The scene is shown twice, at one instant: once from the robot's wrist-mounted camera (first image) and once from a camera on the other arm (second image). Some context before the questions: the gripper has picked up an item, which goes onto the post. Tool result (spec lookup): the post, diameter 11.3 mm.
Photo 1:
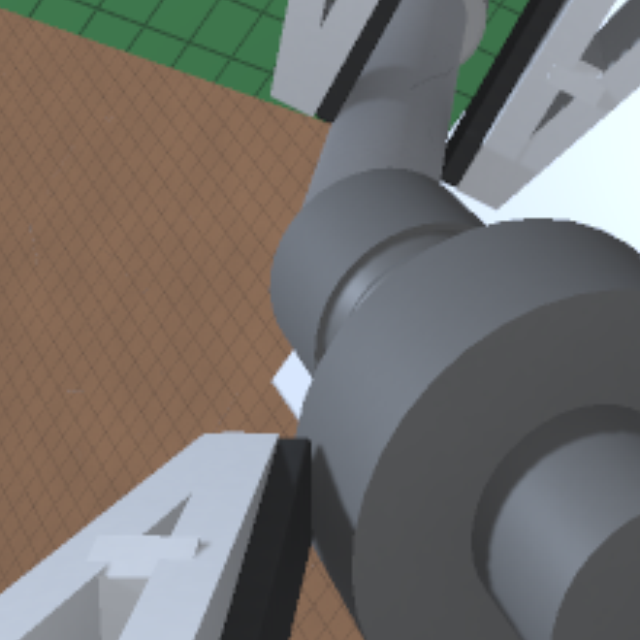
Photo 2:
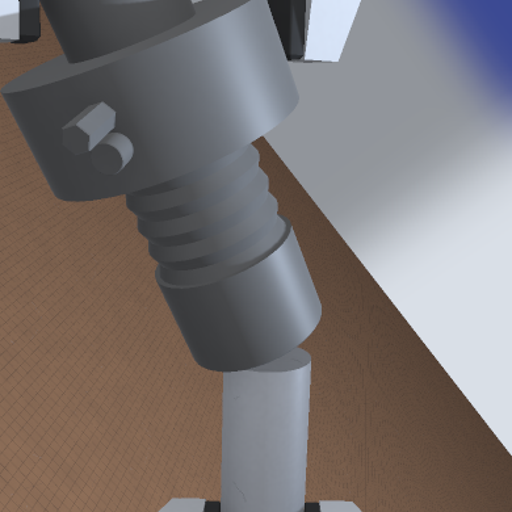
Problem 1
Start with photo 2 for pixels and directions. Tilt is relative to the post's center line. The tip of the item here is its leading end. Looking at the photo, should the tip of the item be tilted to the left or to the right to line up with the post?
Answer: To the left.
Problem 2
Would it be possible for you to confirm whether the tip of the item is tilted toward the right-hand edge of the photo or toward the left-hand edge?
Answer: It is tilted toward the right-hand edge.
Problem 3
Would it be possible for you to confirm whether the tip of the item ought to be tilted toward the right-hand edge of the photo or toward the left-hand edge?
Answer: It ought to be tilted toward the left-hand edge.
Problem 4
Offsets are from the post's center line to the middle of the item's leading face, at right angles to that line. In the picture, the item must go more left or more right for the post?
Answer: More right
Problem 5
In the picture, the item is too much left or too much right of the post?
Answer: Too much left
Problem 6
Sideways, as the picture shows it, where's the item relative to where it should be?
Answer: Too far left
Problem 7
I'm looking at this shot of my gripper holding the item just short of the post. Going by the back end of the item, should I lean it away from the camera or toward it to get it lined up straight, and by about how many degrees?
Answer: Away from the camera, 13°
